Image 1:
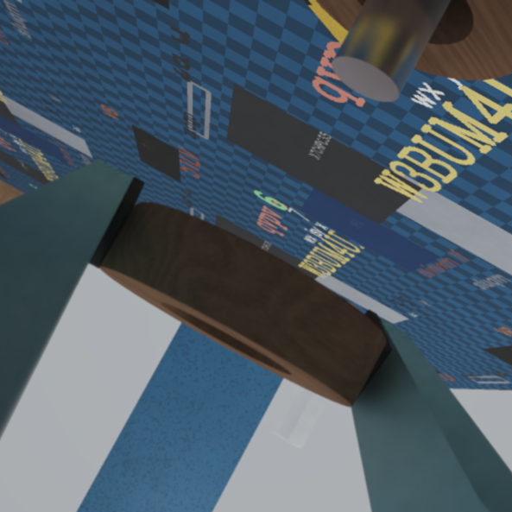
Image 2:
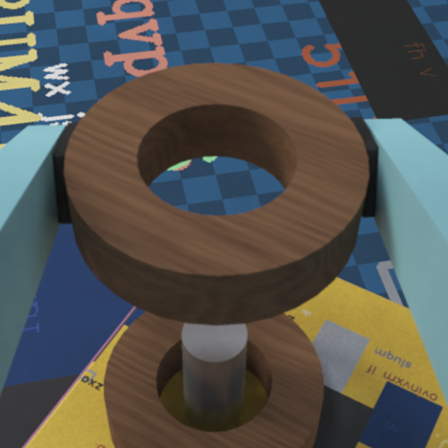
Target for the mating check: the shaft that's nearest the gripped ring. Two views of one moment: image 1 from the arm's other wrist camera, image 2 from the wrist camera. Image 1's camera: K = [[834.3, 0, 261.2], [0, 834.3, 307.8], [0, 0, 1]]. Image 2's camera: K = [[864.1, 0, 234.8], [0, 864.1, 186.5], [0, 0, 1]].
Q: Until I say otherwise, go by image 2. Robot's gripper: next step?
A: It's lined up and straight, so guide it straight on.
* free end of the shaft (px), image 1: x=365, y=79
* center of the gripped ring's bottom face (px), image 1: x=260, y=275
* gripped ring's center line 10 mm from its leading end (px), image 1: x=230, y=330
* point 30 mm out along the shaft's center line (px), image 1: x=281, y=232
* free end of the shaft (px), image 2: x=214, y=334
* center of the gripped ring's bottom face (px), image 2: x=216, y=208
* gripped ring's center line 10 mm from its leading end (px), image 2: x=217, y=163
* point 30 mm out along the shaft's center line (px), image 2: x=215, y=231
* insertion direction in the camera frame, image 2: [-0.02, 0.70, 0.72]
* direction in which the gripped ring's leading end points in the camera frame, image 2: [-0.03, 0.70, 0.72]
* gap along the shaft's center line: 38 mm
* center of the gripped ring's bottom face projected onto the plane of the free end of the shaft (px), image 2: x=215, y=344
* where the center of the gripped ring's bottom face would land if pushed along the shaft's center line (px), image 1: x=369, y=75
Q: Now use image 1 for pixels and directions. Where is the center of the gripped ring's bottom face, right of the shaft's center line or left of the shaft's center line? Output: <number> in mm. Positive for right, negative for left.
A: 0
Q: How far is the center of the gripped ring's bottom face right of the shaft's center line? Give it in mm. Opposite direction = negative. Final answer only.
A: 0
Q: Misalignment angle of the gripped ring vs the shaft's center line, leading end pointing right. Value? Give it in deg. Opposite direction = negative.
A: 0
